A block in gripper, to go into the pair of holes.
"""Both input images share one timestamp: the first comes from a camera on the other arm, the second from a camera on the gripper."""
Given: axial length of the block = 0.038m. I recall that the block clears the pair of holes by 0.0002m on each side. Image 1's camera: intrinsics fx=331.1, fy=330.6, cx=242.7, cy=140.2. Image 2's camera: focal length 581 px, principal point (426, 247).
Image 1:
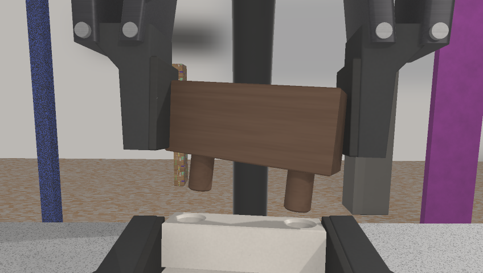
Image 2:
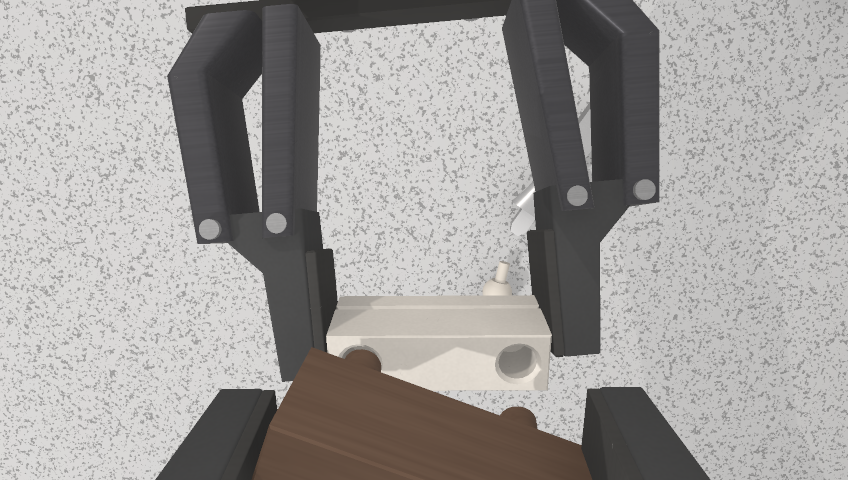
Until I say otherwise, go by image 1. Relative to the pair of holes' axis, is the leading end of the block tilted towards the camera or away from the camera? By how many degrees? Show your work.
If it were straight, the block would be seen about 78° from end-on
It's seen about 77° from end-on
Its rear end leans 78 - 77 = 1° towards the camera, so its leading end points away from the camera
So: 1 degree away
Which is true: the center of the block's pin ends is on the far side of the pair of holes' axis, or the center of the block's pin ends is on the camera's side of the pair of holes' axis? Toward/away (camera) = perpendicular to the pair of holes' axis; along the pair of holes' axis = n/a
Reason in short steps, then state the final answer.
Image 1: leading end at (245, 198), pair of holes at (244, 220)
Image 2: leading end at (440, 393), pair of holes at (438, 364)
Let g be the gap along the axis, d the offset away from image 1's camera, and s the offset to the right in image 1
s ≈ 0.0 mm
In image 1 it looks 7.2 mm out along the axis: 0.96 g + 0.27 d = 7.2
In image 2 it looks 6.2 mm out along the axis: 0.52 g + 0.85 d + 0.04 s = 6.2
Solving: g = 6.6 mm, d = 3.3 mm
So: far side
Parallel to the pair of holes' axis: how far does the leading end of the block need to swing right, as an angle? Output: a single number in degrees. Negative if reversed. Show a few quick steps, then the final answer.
Leading end at (245, 198)
30 mm back along its center line: (254, 111)
If it were straight, that would be at (247, 110)
The difference has a component of 6.9 px right
At about 2.96 px/mm, that's 6.9 / 2.96 = 2.3 mm
Its rear end leans asin(2.3 / 30) = 4° that way, so its leading end points left
So: +4
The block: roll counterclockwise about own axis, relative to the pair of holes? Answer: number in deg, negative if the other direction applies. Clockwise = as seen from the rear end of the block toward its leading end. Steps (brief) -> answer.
Across its leading end, its midline runs from (190, 187) to (309, 212)
Matched to the pair of holes, that would run from (180, 190) to (311, 206)
So it's rolled about 21° clockwise
So: -21
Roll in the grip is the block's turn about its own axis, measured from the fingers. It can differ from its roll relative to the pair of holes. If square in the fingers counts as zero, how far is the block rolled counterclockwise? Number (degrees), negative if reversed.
-21
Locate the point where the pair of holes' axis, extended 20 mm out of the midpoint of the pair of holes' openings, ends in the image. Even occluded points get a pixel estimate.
(246, 160)
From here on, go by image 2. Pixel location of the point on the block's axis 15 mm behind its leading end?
(435, 436)
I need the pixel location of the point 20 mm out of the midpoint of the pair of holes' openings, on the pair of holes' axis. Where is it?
(440, 417)
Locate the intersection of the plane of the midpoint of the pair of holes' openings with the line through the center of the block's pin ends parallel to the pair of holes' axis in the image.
(439, 376)
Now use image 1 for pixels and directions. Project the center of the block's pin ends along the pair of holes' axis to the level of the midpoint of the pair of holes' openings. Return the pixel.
(244, 217)
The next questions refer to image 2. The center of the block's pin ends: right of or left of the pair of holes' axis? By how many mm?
0.1 mm right
